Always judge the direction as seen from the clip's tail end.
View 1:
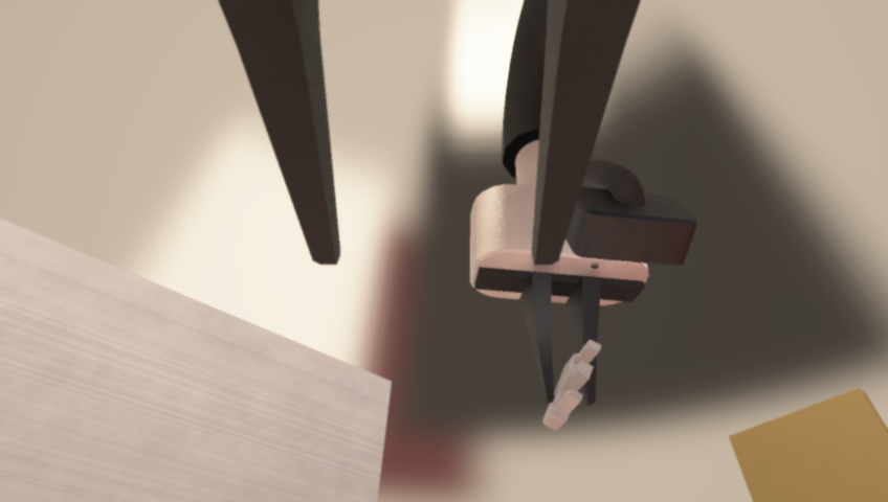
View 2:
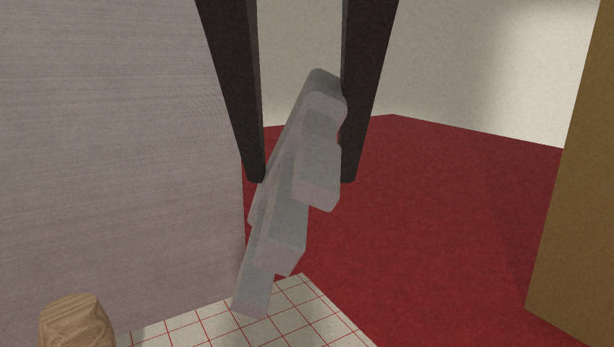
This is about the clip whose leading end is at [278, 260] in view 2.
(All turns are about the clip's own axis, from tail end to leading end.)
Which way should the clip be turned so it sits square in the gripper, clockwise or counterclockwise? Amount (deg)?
Clockwise, 25.2°
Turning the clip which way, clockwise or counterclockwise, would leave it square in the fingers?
Clockwise
